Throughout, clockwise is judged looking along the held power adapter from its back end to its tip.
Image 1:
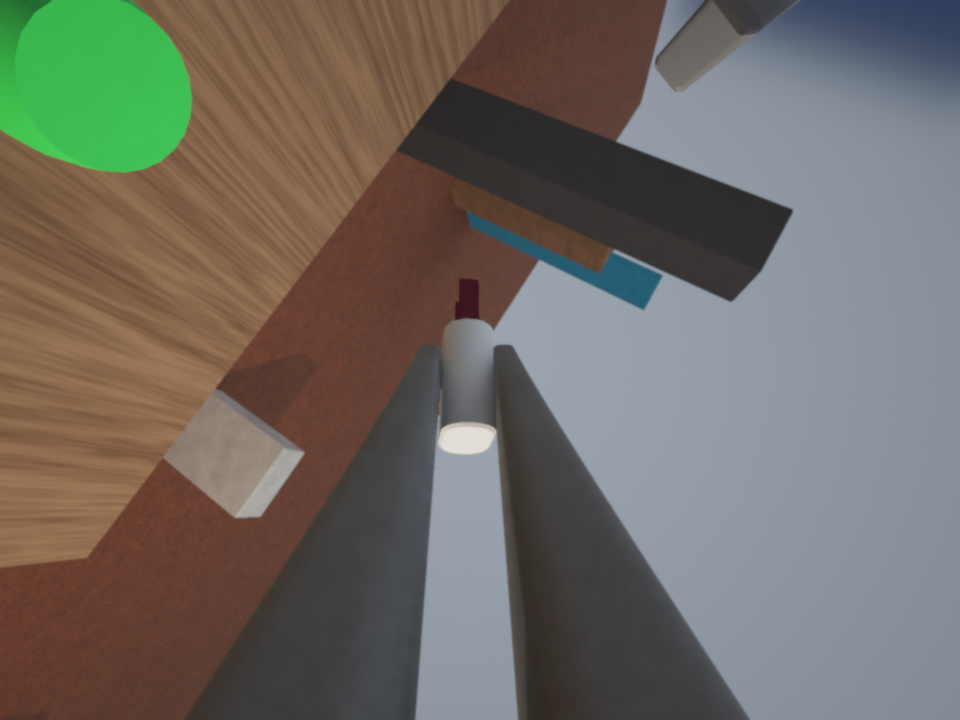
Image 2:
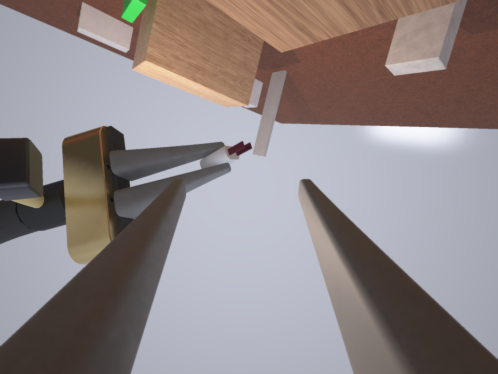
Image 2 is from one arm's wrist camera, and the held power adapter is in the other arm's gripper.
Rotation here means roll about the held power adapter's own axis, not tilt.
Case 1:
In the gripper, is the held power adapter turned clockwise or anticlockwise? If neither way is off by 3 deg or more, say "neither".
Clockwise

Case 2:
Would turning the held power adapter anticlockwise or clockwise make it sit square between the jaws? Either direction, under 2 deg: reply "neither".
Anticlockwise

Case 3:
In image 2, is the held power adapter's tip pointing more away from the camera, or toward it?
Toward
